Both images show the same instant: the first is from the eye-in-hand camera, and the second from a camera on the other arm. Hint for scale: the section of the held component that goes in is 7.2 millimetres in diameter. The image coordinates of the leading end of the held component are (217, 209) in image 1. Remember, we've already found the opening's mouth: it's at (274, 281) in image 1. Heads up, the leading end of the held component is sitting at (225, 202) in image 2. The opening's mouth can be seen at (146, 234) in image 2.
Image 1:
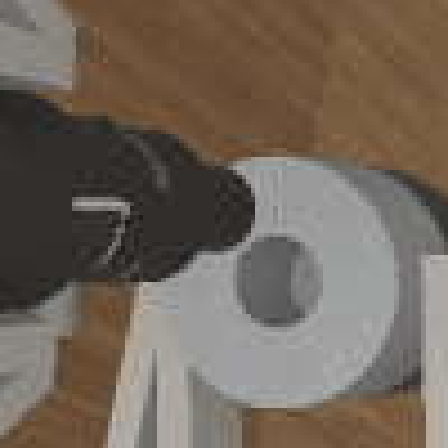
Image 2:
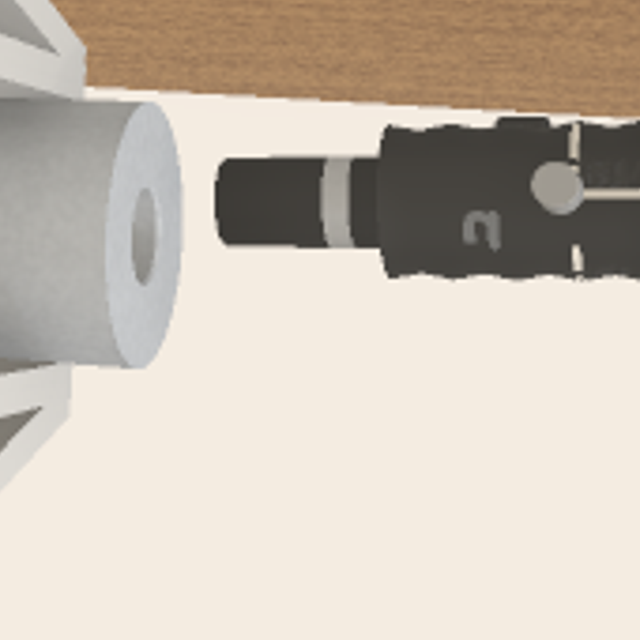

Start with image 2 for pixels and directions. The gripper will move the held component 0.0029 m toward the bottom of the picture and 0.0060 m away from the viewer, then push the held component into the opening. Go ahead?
No. That move goes the wrong way. Swing the held component's back end 3° toward the bottom of the picture, pivoting on its leading end. Move the held component 0.0029 m toward the bottom of the picture and 0.0060 m toward the viewer. Then push it straight in.
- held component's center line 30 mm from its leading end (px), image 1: (30, 201)
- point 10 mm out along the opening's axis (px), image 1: (226, 281)
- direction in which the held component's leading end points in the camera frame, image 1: [0.59, 0.08, 0.80]
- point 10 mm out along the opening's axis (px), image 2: (273, 241)
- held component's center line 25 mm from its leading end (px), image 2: (554, 201)
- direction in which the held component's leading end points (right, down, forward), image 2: [-0.91, 0.02, 0.42]
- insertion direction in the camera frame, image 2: [-0.91, -0.02, 0.42]
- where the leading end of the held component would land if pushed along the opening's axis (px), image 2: (169, 199)
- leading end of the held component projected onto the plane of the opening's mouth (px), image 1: (239, 210)
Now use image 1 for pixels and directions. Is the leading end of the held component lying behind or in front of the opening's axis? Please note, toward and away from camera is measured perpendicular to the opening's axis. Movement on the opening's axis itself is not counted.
behind
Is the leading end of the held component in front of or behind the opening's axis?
behind
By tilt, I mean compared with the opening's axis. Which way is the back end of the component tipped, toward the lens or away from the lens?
Away from the lens
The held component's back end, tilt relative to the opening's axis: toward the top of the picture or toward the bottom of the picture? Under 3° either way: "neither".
neither
